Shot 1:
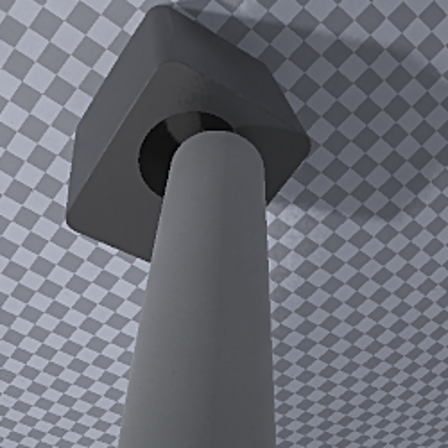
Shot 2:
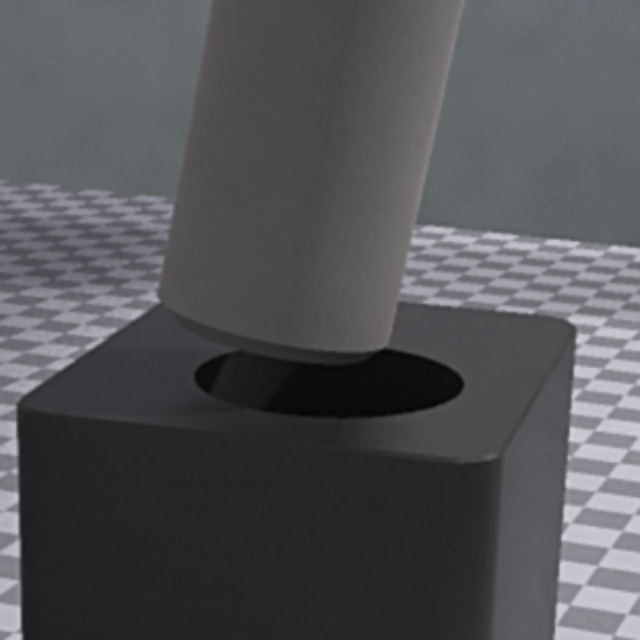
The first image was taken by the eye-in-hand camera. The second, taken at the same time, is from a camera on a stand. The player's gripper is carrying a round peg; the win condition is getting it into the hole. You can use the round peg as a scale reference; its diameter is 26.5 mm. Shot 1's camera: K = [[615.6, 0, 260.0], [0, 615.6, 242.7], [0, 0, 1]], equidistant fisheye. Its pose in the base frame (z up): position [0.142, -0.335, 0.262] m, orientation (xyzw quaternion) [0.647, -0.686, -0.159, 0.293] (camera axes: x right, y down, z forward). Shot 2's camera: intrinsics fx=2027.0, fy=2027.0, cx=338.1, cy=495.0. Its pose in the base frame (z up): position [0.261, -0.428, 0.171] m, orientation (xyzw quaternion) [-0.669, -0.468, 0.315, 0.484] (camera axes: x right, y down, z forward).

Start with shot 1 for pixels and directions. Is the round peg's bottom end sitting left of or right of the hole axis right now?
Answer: Right
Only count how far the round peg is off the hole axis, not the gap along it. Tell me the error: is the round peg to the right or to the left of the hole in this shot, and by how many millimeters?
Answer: To the right, 6.7 millimeters
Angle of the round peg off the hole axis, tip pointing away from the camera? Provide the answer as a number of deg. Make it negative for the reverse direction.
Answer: 3
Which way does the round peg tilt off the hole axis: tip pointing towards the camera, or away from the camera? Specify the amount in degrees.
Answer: Away, 3°
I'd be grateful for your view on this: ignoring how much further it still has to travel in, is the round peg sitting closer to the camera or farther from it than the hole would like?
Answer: farther
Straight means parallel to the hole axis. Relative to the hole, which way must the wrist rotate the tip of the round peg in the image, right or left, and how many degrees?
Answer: Left, 10 degrees
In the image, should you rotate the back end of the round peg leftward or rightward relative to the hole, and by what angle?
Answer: Rightward, 10°
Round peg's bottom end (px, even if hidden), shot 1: [217, 168]
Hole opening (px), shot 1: [191, 159]
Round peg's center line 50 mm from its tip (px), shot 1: [208, 282]
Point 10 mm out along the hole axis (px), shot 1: [195, 176]
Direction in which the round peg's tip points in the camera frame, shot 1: [-0.02, -0.59, 0.80]
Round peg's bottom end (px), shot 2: [270, 334]
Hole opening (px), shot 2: [329, 378]
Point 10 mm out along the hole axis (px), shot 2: [331, 292]
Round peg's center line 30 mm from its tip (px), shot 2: [324, 68]
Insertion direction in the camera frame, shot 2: [-0.03, 0.94, 0.33]
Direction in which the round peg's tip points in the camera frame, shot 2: [-0.20, 0.94, 0.28]
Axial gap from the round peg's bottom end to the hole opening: 5.4 mm
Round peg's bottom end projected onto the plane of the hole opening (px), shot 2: [269, 380]
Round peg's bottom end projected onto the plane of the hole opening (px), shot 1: [215, 159]
